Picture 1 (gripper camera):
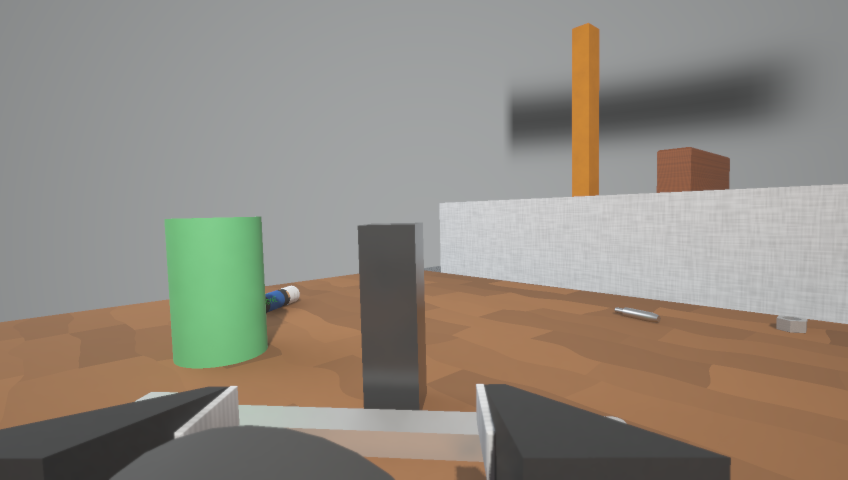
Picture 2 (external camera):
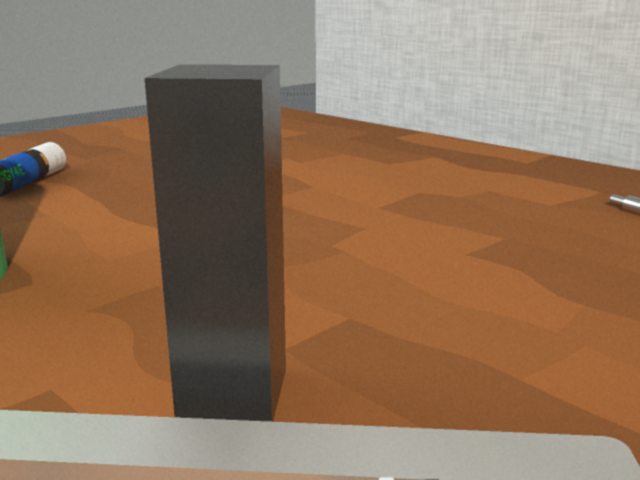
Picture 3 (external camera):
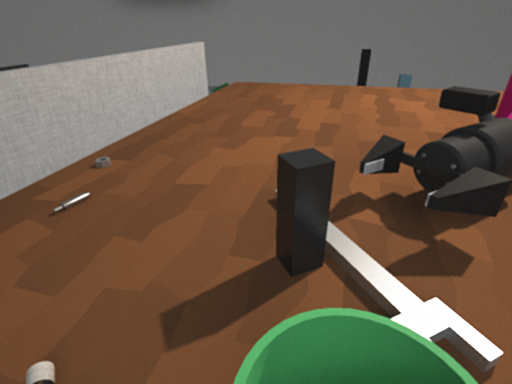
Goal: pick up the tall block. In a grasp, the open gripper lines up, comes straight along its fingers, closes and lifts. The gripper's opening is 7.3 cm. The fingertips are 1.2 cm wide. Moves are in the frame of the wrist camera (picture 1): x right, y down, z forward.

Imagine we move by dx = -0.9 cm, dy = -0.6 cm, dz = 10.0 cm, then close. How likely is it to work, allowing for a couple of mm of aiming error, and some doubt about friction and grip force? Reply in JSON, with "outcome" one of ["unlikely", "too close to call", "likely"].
{"outcome": "too close to call"}

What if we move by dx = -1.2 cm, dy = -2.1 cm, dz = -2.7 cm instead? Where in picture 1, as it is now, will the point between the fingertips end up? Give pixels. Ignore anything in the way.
(286, 361)

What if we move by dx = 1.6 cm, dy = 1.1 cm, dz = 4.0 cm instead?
(411, 391)

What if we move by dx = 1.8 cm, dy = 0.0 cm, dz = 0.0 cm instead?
(415, 404)

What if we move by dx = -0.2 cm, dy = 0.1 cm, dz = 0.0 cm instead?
(348, 408)

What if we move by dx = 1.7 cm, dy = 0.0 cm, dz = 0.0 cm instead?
(412, 404)
